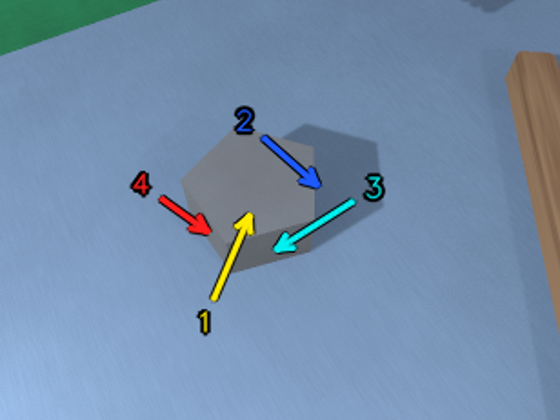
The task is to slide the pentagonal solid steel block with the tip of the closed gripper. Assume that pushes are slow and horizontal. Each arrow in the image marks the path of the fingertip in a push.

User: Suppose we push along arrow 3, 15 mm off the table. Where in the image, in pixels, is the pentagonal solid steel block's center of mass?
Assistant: [255, 198]

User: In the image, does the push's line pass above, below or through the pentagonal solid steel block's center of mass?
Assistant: Below it

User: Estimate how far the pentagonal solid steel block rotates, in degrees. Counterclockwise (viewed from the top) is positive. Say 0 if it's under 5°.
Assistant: -37
